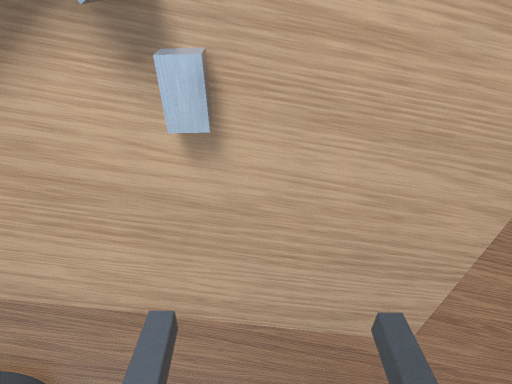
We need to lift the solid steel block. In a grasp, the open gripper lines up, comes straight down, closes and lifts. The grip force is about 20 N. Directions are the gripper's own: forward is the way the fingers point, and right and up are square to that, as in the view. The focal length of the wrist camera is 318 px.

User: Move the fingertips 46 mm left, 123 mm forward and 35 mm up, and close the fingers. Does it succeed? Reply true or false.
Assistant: true

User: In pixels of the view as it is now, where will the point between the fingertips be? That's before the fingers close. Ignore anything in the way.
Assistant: [188, 97]

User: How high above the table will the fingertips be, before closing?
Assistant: 5 mm

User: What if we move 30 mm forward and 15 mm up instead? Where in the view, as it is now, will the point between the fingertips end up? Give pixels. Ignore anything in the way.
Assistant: [273, 228]

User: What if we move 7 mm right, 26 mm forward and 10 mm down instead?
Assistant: [288, 280]

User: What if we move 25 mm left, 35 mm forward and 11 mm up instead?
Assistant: [212, 227]

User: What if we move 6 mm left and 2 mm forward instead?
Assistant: [258, 315]

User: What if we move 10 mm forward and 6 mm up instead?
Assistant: [275, 285]

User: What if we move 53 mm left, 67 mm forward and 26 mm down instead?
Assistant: [170, 239]

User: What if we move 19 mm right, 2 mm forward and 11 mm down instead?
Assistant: [324, 335]
